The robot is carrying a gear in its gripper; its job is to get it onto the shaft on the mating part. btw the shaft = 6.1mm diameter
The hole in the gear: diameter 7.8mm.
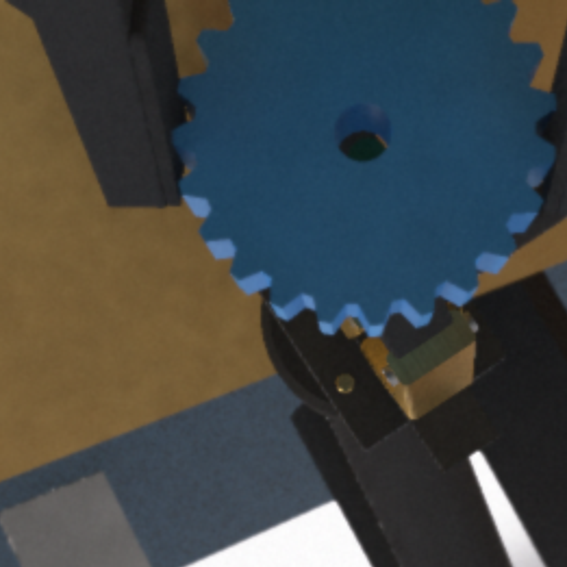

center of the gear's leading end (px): (362, 158)
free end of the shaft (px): (368, 158)
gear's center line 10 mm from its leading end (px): (362, 137)
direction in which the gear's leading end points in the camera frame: [0.06, -0.07, 1.00]
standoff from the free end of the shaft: 3.3 mm
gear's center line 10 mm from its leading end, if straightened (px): (362, 137)
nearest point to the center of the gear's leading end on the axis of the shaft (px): (368, 151)
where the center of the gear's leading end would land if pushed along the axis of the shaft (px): (362, 164)
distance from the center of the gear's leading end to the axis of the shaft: 1.2 mm
